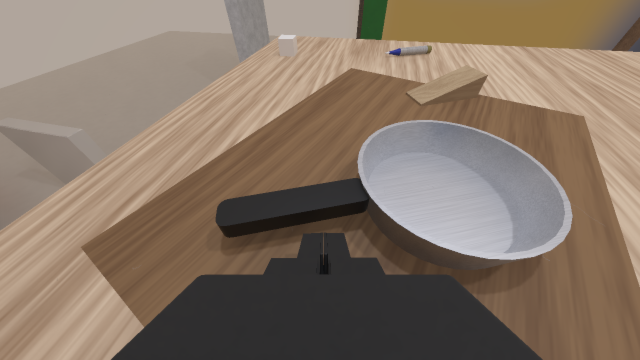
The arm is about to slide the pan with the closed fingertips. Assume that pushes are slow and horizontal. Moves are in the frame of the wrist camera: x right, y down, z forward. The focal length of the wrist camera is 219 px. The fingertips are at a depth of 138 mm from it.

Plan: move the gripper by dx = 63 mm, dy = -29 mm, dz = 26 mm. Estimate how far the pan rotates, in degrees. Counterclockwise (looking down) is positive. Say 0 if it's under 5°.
0

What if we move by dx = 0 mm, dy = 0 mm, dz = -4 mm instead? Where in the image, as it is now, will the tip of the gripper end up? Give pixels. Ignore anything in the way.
[323, 251]

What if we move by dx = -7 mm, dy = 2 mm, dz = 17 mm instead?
[313, 243]

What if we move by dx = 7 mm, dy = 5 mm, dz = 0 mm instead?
[335, 257]
